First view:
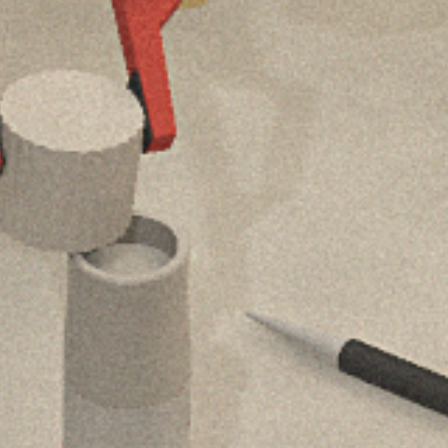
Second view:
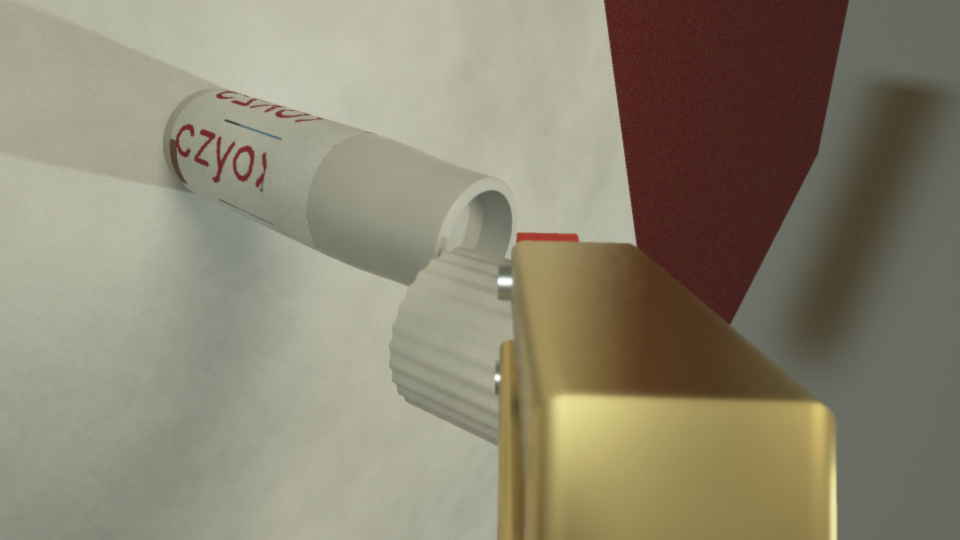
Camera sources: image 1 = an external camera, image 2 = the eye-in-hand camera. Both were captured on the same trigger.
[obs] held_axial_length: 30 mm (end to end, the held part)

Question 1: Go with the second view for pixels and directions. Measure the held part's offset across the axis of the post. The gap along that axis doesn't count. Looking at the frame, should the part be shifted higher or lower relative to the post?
Higher
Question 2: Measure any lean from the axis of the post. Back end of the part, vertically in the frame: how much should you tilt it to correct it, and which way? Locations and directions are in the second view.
5°, down
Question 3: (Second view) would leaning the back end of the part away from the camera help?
yes
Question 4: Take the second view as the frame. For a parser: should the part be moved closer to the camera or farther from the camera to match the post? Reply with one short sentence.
It should be moved farther from the camera.
